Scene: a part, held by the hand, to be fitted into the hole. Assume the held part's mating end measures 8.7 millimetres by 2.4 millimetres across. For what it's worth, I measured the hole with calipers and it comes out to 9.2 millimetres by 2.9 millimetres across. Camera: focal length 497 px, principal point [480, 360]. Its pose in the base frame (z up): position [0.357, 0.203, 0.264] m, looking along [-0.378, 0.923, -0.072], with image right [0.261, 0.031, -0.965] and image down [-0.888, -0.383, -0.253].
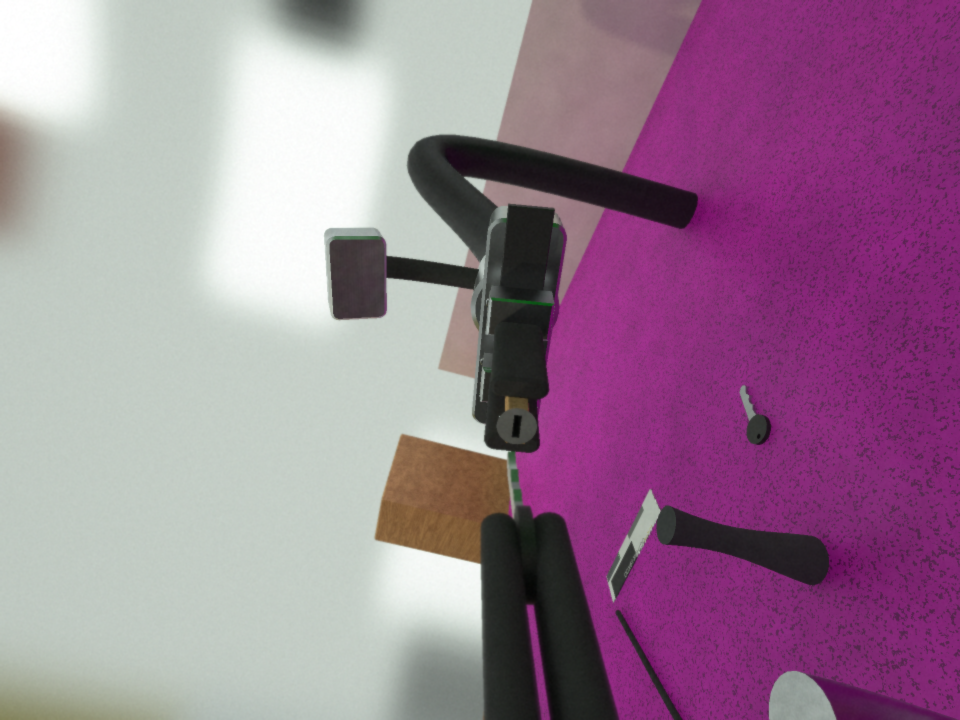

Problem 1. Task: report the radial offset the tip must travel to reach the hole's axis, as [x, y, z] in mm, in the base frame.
[0.9, 0.0, -2.3]
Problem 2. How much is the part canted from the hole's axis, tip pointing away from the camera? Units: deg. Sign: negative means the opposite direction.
-1
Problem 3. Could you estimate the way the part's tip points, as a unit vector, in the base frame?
[-0.04, 1.00, 0.04]
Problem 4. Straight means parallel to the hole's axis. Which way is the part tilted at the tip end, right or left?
Left
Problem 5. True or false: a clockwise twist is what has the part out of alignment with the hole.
False
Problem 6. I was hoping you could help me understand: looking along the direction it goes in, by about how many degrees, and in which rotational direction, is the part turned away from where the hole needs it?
5° counterclockwise
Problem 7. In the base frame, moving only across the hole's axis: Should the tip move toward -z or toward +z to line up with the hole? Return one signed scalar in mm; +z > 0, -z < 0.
-2.3
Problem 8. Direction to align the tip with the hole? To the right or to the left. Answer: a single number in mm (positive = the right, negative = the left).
2.4
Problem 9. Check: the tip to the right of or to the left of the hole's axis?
Left
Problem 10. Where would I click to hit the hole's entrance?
[516, 426]
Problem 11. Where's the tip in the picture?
[510, 457]
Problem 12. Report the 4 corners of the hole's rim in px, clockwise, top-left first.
[514, 414], [522, 415], [519, 437], [511, 437]
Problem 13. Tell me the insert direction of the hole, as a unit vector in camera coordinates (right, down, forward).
[0.05, -0.34, 0.94]
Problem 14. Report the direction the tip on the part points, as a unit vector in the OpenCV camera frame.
[-0.02, -0.35, 0.94]
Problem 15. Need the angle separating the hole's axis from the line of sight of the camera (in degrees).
27
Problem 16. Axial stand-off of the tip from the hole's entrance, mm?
21.3 mm
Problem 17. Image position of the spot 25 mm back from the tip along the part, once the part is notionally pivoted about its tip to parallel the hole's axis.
[511, 503]
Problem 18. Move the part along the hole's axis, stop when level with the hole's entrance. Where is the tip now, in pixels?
[510, 426]
